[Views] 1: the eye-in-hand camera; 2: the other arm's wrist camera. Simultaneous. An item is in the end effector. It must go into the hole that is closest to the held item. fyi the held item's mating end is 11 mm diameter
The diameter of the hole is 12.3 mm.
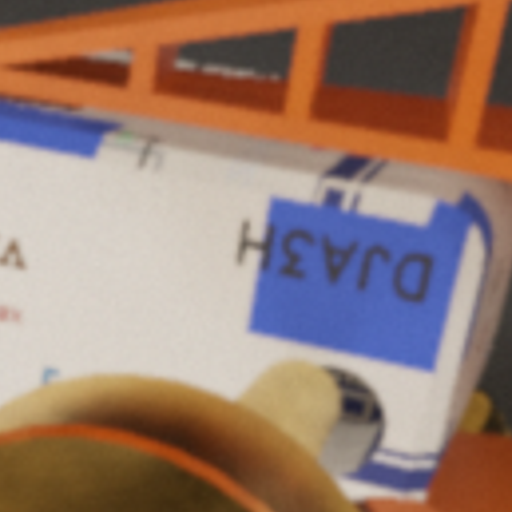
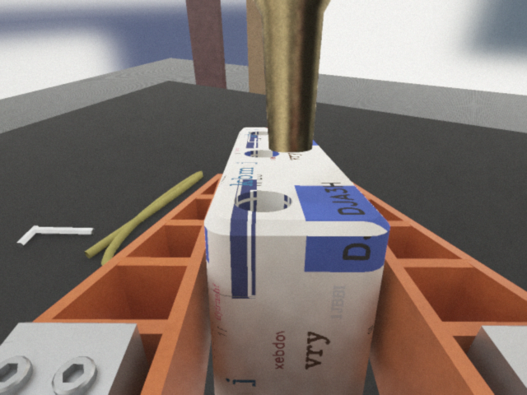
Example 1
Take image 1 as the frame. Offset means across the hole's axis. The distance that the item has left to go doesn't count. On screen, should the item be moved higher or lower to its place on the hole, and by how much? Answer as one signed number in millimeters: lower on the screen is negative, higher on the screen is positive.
-5.6 mm
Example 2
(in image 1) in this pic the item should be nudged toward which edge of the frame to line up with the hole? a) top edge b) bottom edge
b
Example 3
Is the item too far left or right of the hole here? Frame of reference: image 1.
left
